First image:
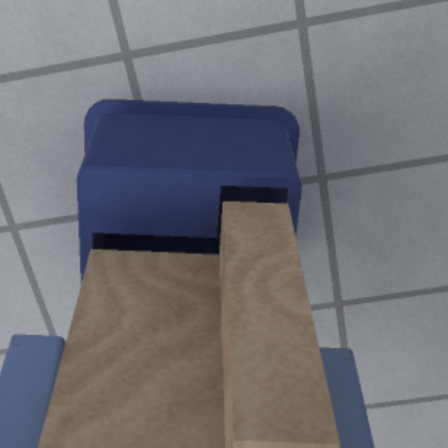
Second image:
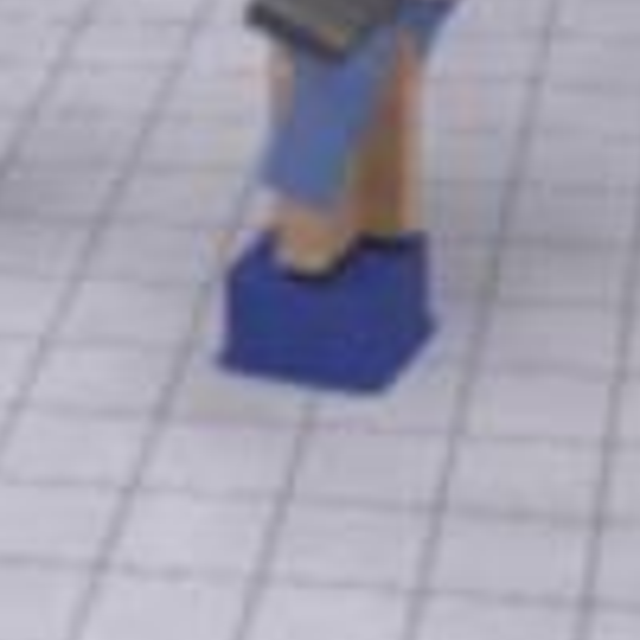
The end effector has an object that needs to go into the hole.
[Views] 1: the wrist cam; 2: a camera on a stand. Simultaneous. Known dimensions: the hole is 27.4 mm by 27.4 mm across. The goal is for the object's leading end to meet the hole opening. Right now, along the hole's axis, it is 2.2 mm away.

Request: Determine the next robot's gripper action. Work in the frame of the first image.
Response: It's lined up and straight, so slide it straight in.
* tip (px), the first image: (185, 274)
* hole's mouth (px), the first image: (185, 264)
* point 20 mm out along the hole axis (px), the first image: (181, 364)
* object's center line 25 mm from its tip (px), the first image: (179, 413)
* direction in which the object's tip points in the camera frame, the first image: [0.02, -0.43, 0.90]
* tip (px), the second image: (327, 243)
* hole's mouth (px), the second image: (326, 253)
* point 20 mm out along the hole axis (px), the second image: (325, 158)
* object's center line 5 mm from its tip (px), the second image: (327, 220)
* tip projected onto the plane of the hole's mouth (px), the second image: (327, 254)
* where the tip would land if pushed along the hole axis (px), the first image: (185, 265)
